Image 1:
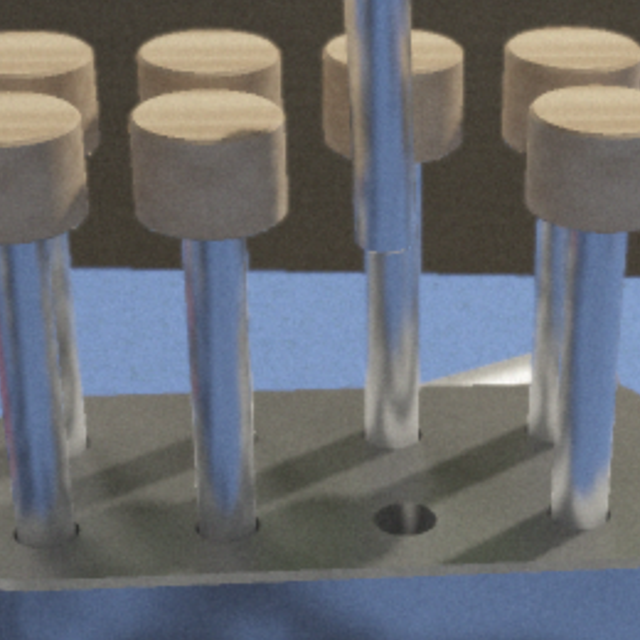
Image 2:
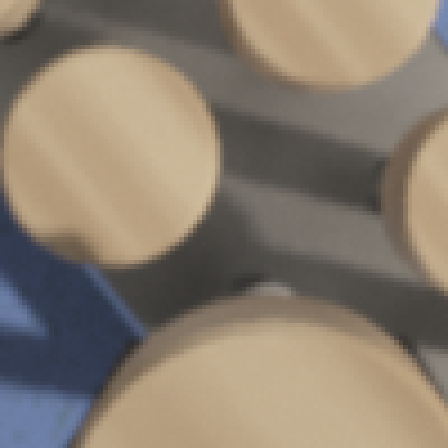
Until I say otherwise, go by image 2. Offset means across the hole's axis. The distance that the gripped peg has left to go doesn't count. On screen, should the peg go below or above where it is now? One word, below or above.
below

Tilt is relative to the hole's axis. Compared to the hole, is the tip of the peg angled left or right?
Right.
